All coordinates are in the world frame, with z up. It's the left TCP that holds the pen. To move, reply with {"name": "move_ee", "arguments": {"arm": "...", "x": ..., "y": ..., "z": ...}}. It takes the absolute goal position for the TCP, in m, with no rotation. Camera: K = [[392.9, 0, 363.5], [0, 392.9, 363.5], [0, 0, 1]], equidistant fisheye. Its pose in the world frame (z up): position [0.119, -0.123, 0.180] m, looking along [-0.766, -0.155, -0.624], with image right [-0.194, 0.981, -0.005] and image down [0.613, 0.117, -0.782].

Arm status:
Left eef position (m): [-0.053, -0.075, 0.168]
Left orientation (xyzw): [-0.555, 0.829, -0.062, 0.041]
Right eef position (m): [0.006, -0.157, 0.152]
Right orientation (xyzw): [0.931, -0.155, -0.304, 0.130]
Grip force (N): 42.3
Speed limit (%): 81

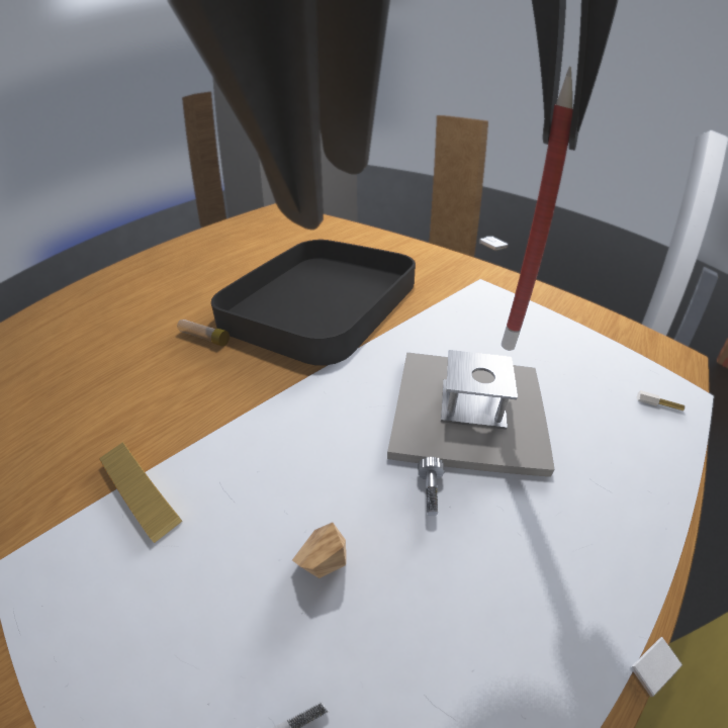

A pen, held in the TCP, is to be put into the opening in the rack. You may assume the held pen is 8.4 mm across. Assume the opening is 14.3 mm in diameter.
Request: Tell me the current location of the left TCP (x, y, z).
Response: [-0.053, -0.075, 0.168]
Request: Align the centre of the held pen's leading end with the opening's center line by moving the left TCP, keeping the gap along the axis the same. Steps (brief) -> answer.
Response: Now at [-0.053, -0.075, 0.168]
Move by [-0.003, -0.009, 0.000]
x: -0.053 - 0.003 = -0.056
y: -0.075 - 0.009 = -0.084
z: 0.168 + 0.000 = 0.168
Final answer: {"name": "move_ee", "arguments": {"arm": "left", "x": -0.056, "y": -0.084, "z": 0.168}}
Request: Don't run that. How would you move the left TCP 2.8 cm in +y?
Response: {"name": "move_ee", "arguments": {"arm": "left", "x": -0.053, "y": -0.047, "z": 0.168}}
